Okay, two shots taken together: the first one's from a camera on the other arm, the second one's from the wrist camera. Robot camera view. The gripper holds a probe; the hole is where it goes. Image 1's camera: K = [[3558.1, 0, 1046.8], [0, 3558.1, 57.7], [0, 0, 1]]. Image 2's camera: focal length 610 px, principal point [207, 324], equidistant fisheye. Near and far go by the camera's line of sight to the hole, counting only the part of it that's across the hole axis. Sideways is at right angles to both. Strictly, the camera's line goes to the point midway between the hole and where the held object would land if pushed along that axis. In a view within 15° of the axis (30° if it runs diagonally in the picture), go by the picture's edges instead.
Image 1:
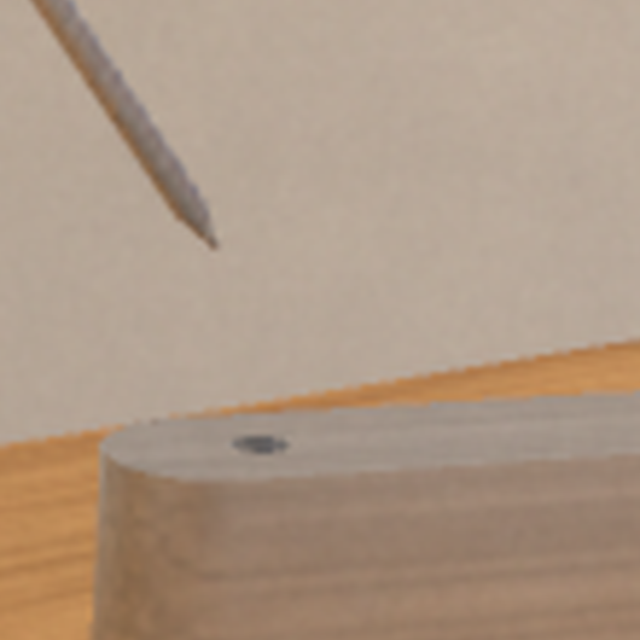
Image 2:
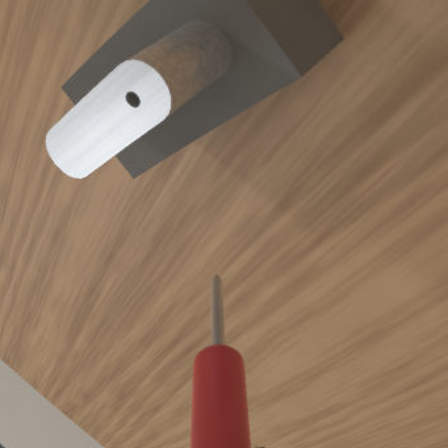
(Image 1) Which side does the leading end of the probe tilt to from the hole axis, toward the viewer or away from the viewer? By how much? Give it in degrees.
5° away
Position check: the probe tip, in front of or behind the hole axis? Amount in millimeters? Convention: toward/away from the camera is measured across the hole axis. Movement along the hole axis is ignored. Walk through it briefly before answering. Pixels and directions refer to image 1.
Image 1: leading end at [218, 249], hole at [260, 444]
Image 2: leading end at [216, 274], hole at [132, 99]
Let g be the gap along the axis, d the offset away from image 1's camera, and s the offset to the right in image 1
s ≈ -3.9 mm
In image 1 it looks 15.7 mm out along the axis: 0.96 g + 0.28 d = 15.7
In image 2 it looks 45.5 mm across the axis (down is positive): 0.96 d - 0.28 s = 45.5
Solving: g = 2.9 mm, d = 46.3 mm
=> 46.3 mm behind
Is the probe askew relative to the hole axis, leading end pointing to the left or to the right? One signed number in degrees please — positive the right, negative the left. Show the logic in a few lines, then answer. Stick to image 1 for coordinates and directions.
Leading end at [218, 249]
20 mm back along its center line: [83, 47]
If it were straight, that would be at [230, 8]
The difference has a component of 145.2 px to the left
At about 12.86 px/mm, that's 145.2 / 12.86 = 11.3 mm
Its rear end leans asin(11.3 / 20) = 34° that way, so its leading end points to the right
=> 34
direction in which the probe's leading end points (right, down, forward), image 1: [0.46, 0.82, 0.33]
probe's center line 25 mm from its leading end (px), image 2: [217, 329]
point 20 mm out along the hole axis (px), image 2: [73, 143]
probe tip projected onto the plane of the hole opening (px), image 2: [222, 267]
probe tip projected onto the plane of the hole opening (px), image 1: [216, 283]
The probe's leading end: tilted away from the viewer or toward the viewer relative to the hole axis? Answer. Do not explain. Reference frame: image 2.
away
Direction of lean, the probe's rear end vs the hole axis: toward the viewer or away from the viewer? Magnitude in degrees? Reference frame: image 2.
33° toward
